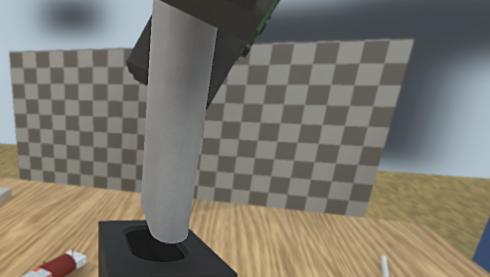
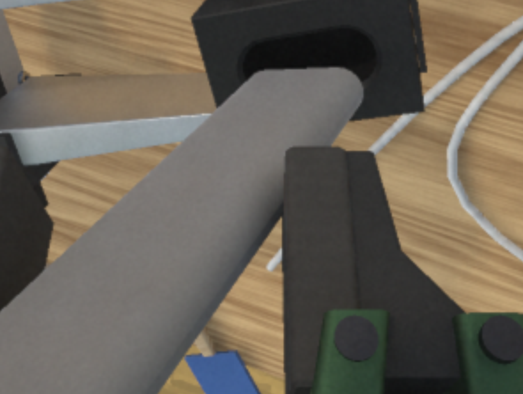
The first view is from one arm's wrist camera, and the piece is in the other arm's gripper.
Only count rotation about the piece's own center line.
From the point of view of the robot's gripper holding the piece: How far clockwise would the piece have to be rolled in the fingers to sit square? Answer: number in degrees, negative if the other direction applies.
14

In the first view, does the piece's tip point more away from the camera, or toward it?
away

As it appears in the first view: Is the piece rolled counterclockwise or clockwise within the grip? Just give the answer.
counterclockwise

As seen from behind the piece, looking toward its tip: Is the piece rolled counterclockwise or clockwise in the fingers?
counterclockwise

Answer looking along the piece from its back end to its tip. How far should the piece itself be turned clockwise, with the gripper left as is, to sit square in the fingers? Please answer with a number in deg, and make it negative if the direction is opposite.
14
